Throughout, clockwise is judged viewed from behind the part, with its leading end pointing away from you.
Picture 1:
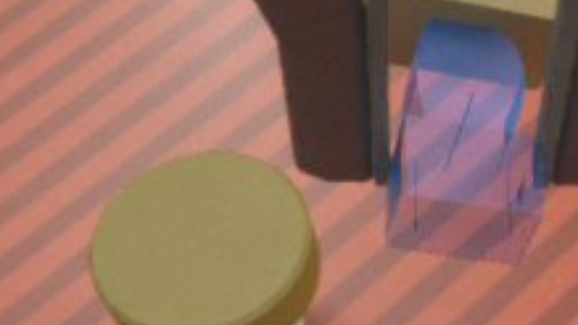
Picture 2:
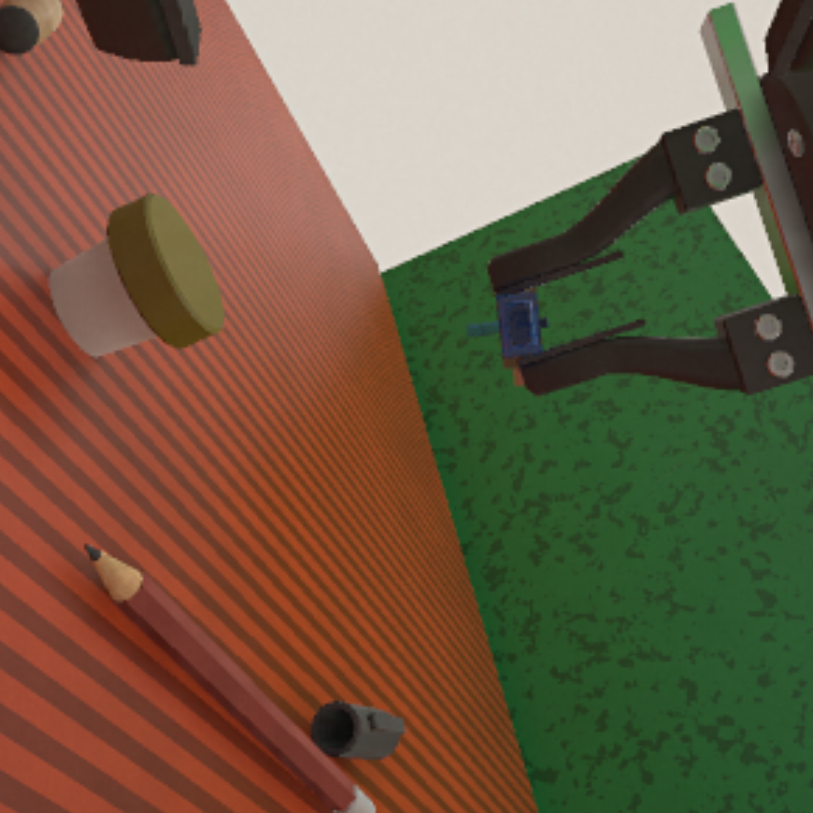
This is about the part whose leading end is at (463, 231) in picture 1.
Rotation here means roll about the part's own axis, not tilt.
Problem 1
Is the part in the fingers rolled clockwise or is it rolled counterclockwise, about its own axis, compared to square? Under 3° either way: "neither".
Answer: Counterclockwise
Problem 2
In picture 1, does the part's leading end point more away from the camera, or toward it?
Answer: Toward
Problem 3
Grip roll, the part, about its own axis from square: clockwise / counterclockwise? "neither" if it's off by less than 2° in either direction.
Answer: Counterclockwise
